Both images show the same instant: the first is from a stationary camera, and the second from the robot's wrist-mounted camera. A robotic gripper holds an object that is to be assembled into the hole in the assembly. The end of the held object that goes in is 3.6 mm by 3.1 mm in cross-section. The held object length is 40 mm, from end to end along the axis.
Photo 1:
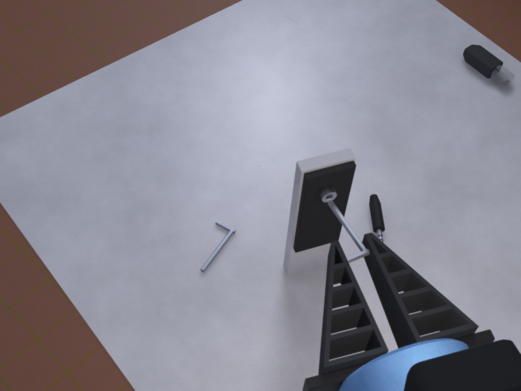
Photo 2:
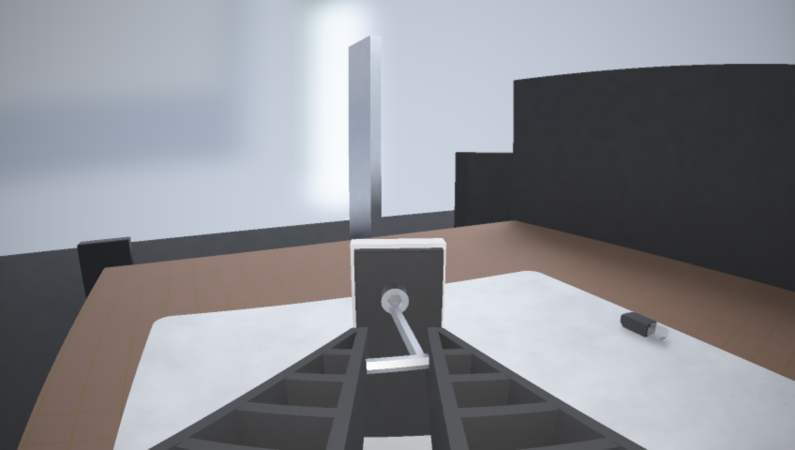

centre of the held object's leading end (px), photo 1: (330, 202)
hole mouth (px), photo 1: (329, 197)
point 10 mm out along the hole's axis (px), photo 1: (336, 211)
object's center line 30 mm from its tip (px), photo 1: (357, 241)
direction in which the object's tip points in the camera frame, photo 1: [-0.45, -0.71, 0.54]
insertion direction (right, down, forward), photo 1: [-0.33, -0.77, 0.54]
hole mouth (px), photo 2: (395, 301)
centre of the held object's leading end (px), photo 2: (394, 309)
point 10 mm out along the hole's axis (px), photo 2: (396, 313)
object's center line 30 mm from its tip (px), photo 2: (414, 347)
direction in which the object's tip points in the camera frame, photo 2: [-0.18, -0.15, 0.97]
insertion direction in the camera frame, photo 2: [-0.05, -0.19, 0.98]
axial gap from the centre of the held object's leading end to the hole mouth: 2.3 mm
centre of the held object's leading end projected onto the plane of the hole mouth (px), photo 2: (393, 306)
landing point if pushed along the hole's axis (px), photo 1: (328, 199)
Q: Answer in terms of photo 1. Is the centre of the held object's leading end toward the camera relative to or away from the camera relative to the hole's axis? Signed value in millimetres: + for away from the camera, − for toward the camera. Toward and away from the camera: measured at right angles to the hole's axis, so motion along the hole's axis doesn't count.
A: 1.5
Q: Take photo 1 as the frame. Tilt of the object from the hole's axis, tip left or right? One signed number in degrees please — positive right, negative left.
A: -8
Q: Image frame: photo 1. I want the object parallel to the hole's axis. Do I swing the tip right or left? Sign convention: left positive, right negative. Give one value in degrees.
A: -8
